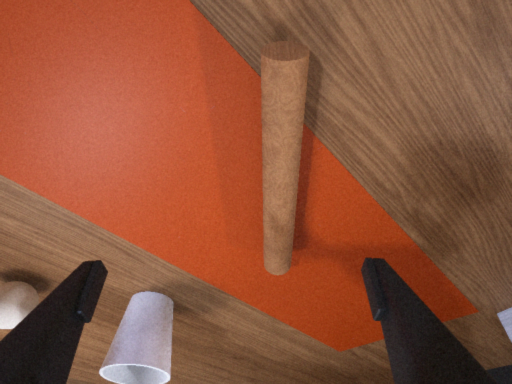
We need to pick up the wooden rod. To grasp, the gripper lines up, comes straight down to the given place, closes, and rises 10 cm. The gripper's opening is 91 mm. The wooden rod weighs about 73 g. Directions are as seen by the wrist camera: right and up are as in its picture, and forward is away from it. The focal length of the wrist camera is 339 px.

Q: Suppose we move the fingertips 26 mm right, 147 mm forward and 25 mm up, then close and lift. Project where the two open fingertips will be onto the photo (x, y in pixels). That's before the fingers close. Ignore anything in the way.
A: [221, 193] and [336, 192]

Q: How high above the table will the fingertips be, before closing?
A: 14 mm

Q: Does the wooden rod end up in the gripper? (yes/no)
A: yes

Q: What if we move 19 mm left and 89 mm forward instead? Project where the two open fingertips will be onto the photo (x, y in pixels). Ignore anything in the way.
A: [138, 234] and [285, 232]

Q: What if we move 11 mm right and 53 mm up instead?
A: [136, 115] and [393, 111]

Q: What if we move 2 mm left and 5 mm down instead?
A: [100, 279] and [358, 276]

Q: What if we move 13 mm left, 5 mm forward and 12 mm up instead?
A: [76, 230] and [323, 228]

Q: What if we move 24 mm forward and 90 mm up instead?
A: [130, 41] and [344, 37]

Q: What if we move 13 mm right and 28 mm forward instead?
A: [163, 250] and [372, 248]
